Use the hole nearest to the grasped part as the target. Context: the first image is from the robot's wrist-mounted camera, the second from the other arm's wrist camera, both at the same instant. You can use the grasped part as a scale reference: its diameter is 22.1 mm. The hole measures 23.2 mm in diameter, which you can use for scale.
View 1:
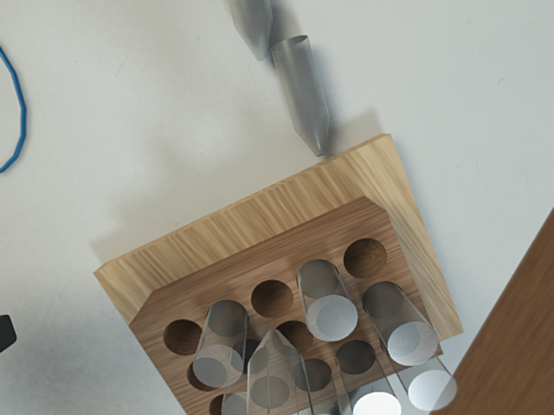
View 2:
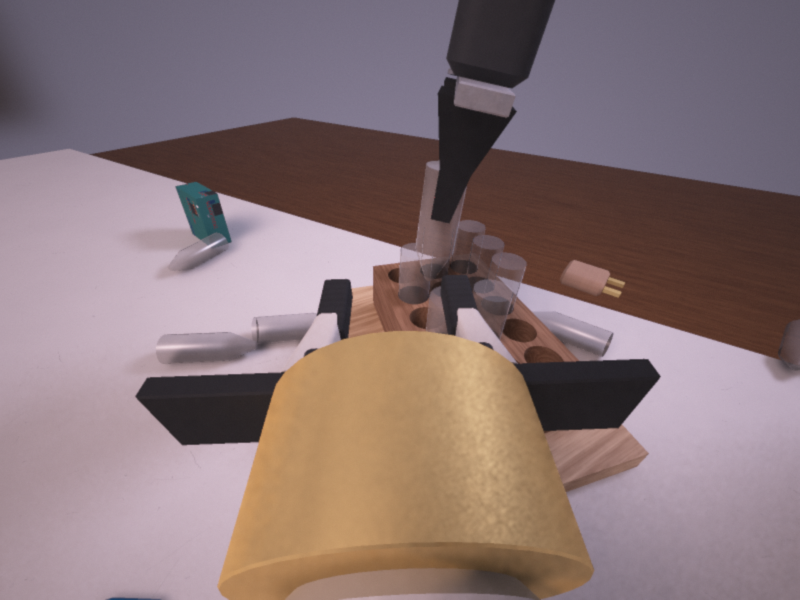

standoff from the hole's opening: 31.6 mm
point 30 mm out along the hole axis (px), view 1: [273, 333]
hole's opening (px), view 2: [426, 317]
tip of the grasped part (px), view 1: [273, 333]
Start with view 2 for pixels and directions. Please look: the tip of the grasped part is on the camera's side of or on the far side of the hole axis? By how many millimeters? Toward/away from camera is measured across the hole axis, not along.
camera's side, 0.2 mm
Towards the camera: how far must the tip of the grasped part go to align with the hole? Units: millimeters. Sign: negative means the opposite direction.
-0.2
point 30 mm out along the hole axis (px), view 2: [430, 280]
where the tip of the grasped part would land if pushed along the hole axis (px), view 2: [425, 317]
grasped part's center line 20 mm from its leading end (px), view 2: [434, 249]
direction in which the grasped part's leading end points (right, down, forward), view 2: [-0.09, 0.81, 0.58]
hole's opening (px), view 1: [272, 299]
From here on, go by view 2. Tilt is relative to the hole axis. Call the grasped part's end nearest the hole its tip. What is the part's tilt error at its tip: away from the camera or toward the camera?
The tip is off by 1.8° toward the camera.
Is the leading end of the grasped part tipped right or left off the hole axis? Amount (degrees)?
left, 2.9°
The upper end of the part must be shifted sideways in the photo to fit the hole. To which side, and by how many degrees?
Left, 2.9°
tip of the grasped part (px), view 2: [429, 278]
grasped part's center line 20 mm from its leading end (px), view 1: [276, 367]
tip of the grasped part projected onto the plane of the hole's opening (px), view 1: [271, 297]
